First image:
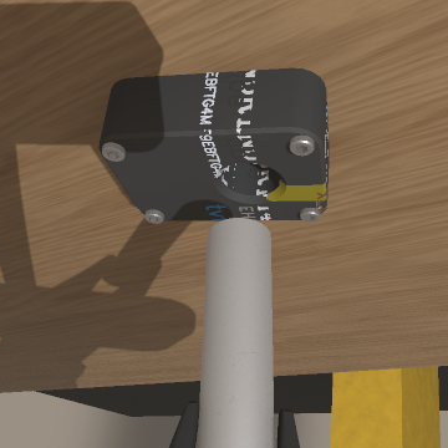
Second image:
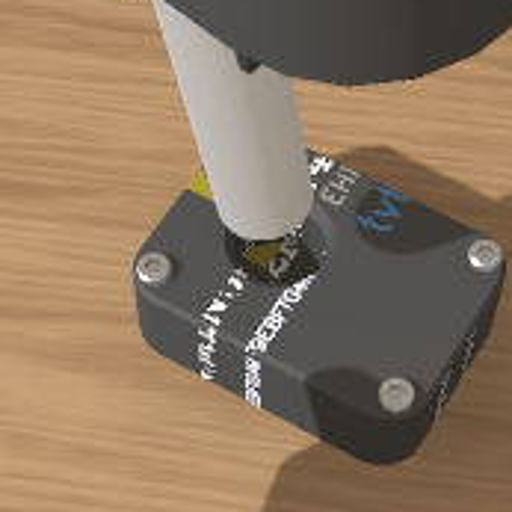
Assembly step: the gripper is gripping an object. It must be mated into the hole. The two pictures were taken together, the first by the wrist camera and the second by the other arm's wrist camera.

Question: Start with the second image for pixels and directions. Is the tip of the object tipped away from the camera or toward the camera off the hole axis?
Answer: away
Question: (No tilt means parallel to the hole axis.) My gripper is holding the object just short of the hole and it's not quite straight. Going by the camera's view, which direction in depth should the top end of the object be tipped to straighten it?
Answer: Away from the camera
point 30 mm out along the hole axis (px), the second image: (282,140)
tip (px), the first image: (239,237)
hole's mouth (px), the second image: (280,239)
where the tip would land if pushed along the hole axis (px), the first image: (245,172)
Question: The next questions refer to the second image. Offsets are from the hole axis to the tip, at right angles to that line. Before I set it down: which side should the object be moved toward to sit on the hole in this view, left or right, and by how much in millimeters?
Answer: Right, 2.9 millimeters
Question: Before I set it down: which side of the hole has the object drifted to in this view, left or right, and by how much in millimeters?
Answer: Left, 2.9 millimeters
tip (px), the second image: (265,197)
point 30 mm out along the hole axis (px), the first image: (241,276)
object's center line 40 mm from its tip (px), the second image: (228,53)
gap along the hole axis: 21.1 mm
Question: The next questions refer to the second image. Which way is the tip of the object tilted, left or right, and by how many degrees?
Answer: Right, 8 degrees
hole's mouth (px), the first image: (250,184)
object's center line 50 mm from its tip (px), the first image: (236,413)
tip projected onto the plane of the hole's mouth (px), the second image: (264,263)
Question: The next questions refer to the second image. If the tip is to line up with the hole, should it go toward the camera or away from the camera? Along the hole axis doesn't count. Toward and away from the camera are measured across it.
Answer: away
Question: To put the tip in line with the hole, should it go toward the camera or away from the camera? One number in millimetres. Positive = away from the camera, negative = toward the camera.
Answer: 5.6
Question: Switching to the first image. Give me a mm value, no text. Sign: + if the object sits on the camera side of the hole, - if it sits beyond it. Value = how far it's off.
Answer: 6.1
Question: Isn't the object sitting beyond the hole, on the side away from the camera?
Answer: No
